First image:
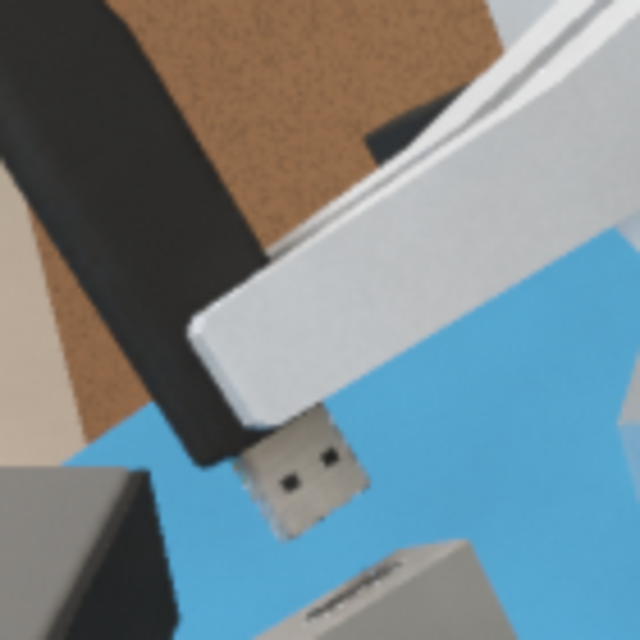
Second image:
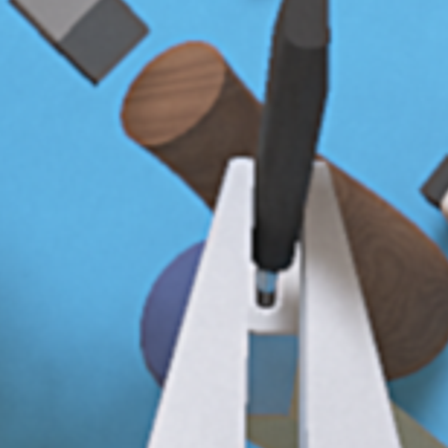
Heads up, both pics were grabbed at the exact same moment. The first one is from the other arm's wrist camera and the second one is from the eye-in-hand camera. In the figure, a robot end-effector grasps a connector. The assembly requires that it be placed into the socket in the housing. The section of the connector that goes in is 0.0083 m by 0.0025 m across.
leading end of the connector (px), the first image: (327, 513)
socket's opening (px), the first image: (354, 590)
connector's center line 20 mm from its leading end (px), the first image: (169, 259)
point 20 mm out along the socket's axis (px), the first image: (219, 330)
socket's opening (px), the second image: (266, 279)
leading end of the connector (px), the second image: (267, 263)
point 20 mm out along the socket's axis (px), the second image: (273, 190)
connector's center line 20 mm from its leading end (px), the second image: (284, 157)
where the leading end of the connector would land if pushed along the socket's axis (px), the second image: (265, 285)
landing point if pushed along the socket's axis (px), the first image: (364, 584)
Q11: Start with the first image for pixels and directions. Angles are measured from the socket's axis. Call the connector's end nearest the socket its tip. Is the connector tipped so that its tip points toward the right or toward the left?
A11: Its tip points toward the right.
